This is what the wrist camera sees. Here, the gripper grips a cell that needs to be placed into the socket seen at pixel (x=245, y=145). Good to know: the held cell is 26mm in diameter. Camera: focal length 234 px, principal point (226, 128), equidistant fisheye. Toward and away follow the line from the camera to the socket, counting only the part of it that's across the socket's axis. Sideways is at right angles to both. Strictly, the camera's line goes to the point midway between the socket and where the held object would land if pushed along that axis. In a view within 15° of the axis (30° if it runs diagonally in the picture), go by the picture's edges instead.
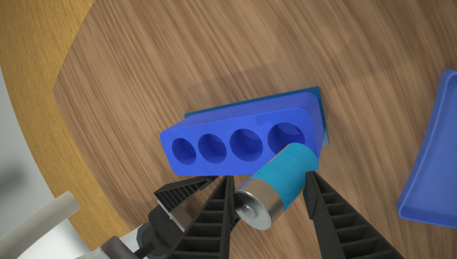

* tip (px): (300, 160)
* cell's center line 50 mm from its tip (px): (249, 211)
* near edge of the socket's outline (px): (253, 131)
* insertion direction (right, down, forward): [0.45, -0.35, 0.82]
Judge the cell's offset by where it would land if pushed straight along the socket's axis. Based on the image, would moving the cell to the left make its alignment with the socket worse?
No
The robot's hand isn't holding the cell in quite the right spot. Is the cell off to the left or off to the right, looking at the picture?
It's off to the right.
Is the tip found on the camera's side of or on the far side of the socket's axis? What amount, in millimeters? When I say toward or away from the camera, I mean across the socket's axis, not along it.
camera's side, 21.5 mm
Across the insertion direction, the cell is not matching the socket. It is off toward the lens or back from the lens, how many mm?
Toward the lens, 21.5 mm.
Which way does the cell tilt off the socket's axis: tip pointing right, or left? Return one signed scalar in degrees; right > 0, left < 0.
12
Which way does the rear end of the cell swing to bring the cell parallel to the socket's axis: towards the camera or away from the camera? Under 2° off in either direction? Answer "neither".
towards
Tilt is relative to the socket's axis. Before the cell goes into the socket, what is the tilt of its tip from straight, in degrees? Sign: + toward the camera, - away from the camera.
+16°
